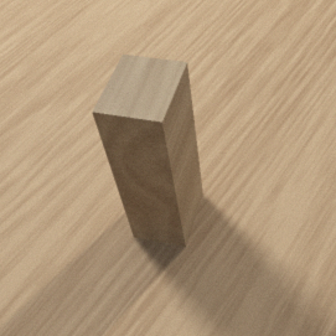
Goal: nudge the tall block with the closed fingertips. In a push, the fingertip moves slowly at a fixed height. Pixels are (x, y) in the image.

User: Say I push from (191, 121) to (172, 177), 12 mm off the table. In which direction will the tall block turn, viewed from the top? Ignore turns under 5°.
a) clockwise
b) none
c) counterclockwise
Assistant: b
